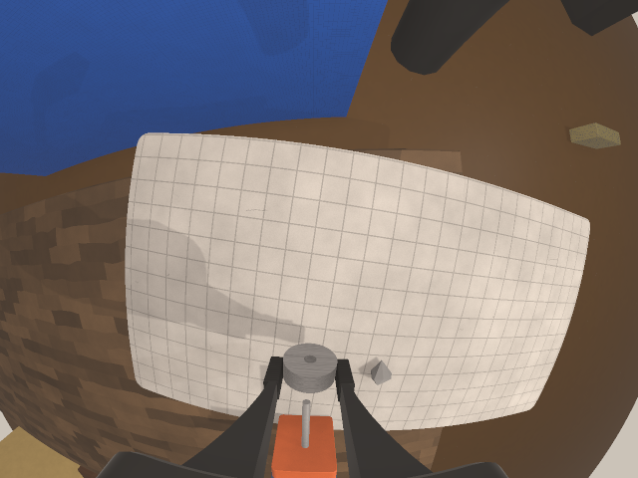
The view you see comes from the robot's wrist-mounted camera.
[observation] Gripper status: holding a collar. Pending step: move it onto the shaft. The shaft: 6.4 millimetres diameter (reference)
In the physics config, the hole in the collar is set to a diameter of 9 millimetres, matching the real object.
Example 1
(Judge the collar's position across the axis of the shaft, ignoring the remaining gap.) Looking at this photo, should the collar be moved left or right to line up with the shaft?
It should be moved left.

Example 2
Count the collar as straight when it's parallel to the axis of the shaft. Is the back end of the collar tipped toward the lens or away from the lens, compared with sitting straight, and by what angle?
Toward the lens, 9°

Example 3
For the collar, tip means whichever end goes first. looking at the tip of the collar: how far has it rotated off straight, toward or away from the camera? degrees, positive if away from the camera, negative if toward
+9°

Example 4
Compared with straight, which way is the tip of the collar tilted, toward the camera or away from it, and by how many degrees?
Away from the camera, 9°
